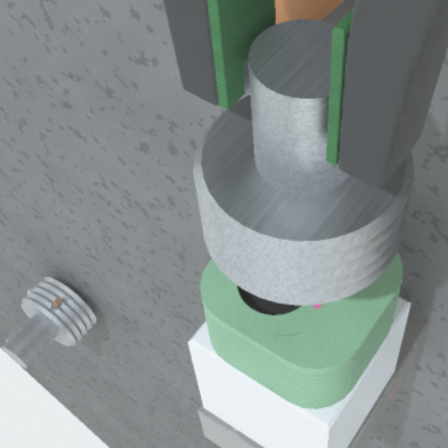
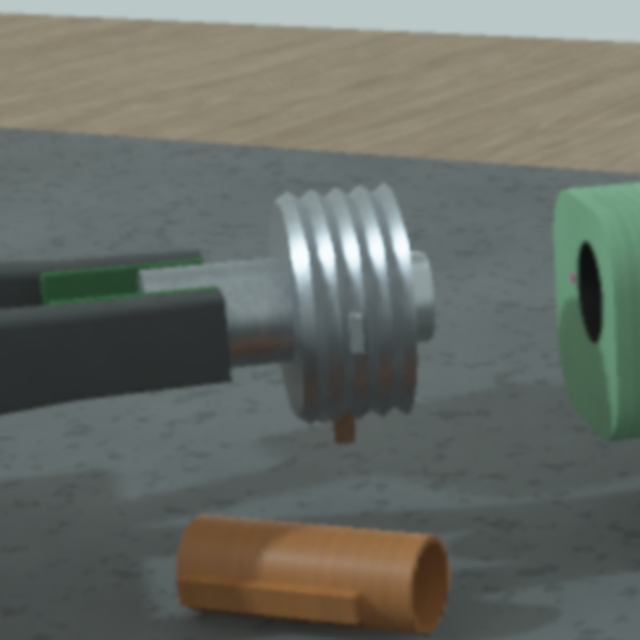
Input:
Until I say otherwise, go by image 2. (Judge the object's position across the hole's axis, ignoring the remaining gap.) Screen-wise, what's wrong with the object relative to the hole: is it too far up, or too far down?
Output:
It's too far up on the screen.

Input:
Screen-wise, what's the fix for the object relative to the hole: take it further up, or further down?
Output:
Take it further down on the screen.

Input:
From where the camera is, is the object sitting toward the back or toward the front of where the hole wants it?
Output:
back

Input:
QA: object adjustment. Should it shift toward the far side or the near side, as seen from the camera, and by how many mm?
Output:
Near side, 8.0 mm

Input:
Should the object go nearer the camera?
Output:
Yes
